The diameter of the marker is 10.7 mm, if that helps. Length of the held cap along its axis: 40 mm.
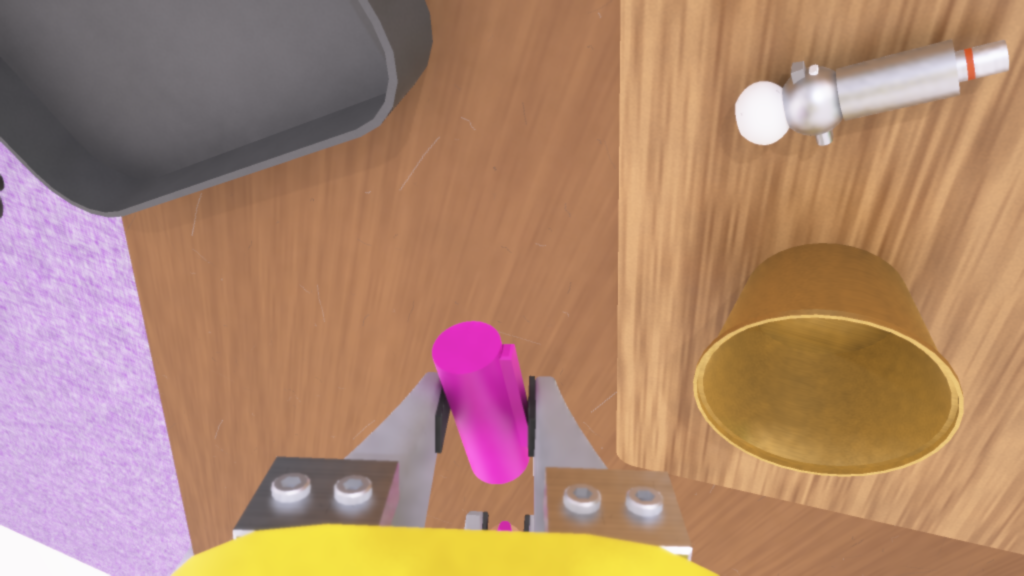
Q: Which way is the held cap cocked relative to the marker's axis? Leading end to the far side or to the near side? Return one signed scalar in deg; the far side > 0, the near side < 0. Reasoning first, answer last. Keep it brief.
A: Leading end at (500, 458)
30 mm back along its center line: (476, 378)
If it were straight, that would be at (501, 376)
The difference has a component of 1.3 px to the near side
At about 3.6 px/mm, that's 1.3 / 3.6 = 0.4 mm
Its back end leans asin(0.4 / 30) = 1° that way, so its leading end points to the far side
Answer: 1
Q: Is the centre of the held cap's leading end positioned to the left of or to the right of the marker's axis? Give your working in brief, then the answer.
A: Leading end at (500, 458), marker at (504, 526)
Gap along the axis ≈ 31.3 mm
Pushed straight on, it lands at (498, 526)
Its miss has a component of 6.1 px left
Scale that way ≈ 3.71 px/mm
Offset = 6.1 / 3.71 = 1.6 mm
Answer: left
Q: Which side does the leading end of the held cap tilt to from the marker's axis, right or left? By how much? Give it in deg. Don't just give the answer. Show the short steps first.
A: Leading end at (500, 458)
30 mm back along its center line: (476, 378)
If it were straight, that would be at (501, 376)
The difference has a component of 25.8 px left
At about 4.71 px/mm, that's 25.8 / 4.71 = 5.5 mm
Its back end leans asin(5.5 / 30) = 11° that way, so its leading end points right
Answer: right, 11°
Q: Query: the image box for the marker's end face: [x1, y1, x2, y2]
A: [499, 520, 510, 531]
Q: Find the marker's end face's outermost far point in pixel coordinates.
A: (505, 520)
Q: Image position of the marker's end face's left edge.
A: (499, 526)
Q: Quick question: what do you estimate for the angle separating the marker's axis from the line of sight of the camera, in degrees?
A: 29°
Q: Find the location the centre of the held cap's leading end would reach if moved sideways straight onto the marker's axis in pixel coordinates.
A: (507, 458)
